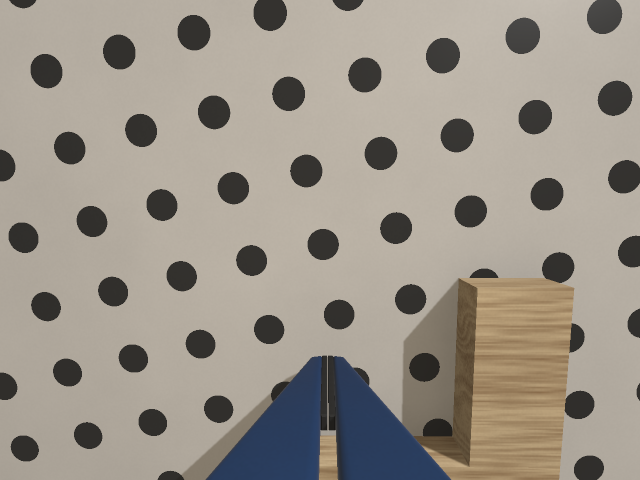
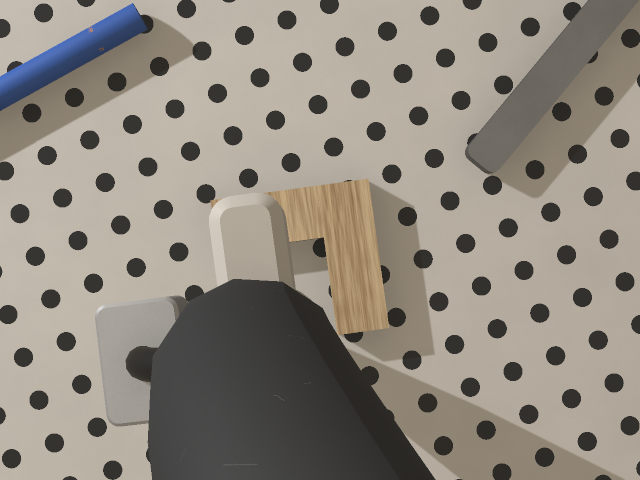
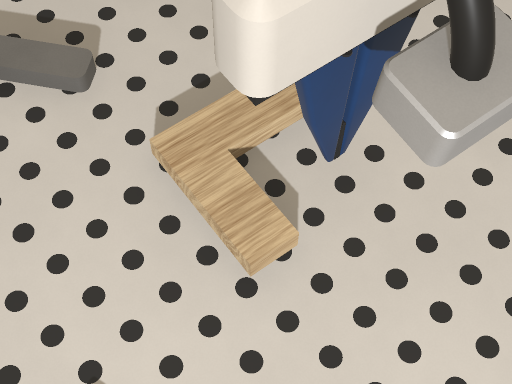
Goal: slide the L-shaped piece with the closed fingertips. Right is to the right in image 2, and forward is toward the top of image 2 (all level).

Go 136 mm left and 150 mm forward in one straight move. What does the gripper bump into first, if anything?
The L-shaped piece
